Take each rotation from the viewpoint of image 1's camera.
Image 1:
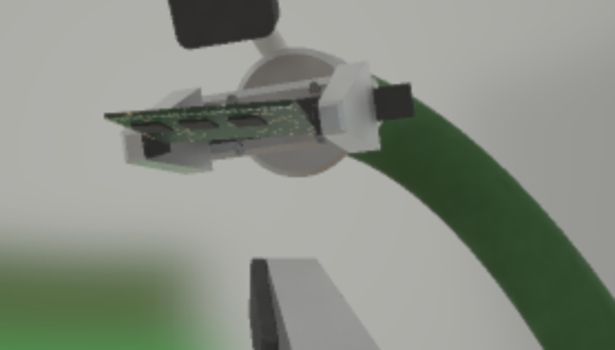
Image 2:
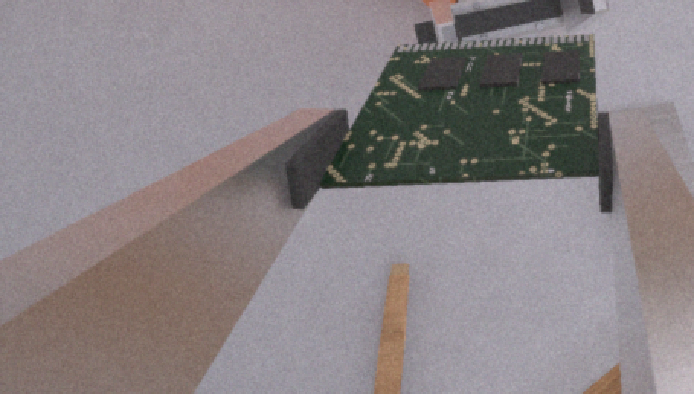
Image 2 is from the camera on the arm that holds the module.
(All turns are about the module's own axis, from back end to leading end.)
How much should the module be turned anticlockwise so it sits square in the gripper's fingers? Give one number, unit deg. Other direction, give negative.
4
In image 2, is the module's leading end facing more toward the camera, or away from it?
Away
